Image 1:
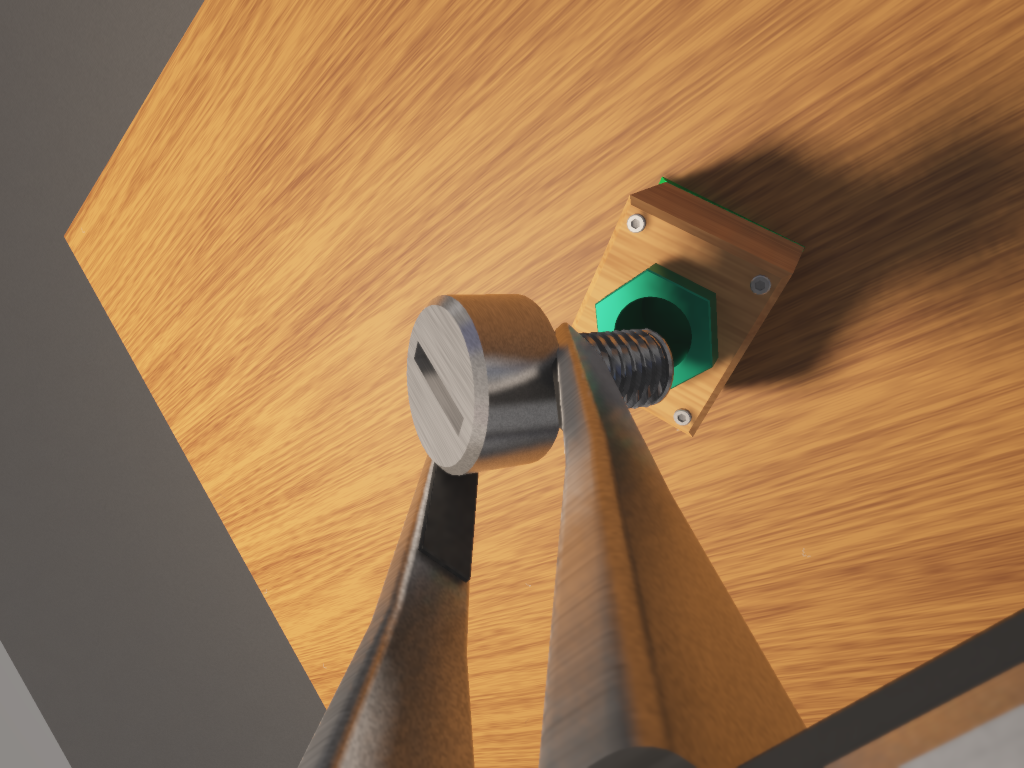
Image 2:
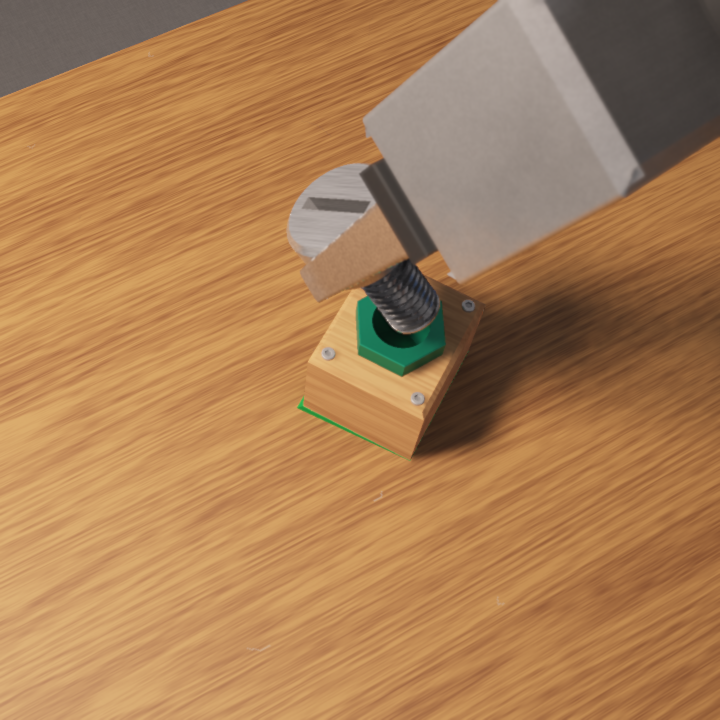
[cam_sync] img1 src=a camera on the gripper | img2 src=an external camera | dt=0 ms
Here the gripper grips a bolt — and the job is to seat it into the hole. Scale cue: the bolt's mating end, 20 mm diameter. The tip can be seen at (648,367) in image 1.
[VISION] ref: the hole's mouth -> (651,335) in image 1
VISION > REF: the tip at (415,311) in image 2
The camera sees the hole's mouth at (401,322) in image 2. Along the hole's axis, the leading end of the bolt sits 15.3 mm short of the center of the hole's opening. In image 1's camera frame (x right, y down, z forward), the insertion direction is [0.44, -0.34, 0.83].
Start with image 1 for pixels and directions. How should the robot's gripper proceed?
Swing the bolt's tail end 34° right and 7° toward the bottom of the picture, pivoting on its tip. Move the bolt 4 mm left and 4 mm toward the top of the picture. Then slide it straight in.
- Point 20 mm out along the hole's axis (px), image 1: (630,357)
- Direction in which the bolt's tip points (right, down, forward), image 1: [0.86, -0.08, 0.50]
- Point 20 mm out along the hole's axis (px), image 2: (408,294)
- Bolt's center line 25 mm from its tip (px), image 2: (383,269)
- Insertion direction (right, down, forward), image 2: [-0.09, 0.44, 0.89]
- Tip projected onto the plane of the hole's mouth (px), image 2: (410,331)
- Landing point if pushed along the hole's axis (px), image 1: (663,349)

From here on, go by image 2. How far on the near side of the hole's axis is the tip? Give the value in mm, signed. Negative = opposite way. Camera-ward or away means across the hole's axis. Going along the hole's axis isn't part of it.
+3

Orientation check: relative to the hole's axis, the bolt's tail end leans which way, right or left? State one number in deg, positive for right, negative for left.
-34
